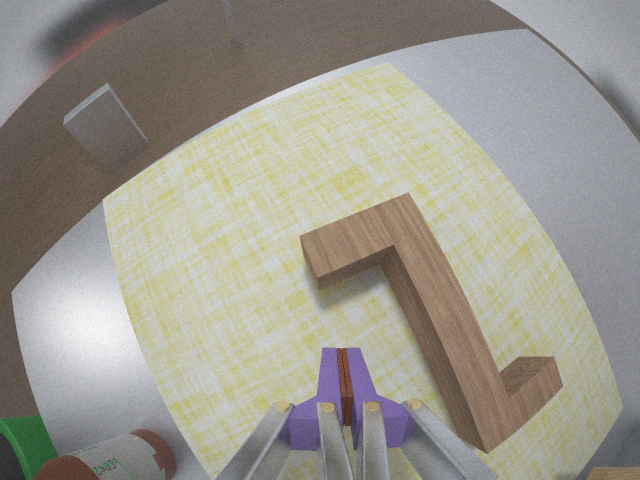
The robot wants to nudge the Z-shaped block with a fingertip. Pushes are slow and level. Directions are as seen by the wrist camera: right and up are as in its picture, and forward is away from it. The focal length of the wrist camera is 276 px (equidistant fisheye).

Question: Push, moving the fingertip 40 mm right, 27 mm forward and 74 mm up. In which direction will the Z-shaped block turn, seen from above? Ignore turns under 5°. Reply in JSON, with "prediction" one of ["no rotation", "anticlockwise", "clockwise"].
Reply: {"prediction": "clockwise"}

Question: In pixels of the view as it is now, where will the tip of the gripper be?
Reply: [405, 217]

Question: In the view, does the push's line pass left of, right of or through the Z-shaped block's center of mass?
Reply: Left of it

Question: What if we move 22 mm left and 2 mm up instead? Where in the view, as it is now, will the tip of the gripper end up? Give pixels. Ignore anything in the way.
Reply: [296, 359]

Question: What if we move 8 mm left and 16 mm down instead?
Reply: [324, 388]
